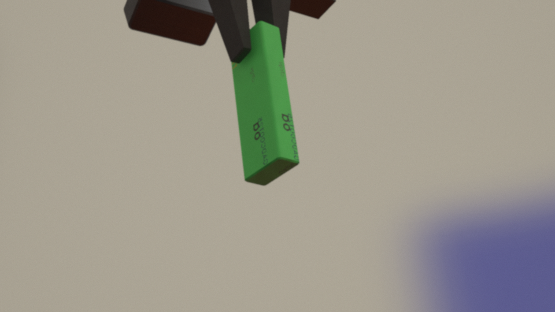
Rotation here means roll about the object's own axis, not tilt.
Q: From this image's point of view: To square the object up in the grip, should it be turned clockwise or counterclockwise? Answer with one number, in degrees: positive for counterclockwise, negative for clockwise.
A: +8
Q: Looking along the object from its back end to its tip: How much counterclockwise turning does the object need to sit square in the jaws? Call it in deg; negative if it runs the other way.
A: -8
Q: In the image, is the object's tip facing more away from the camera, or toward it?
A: Toward
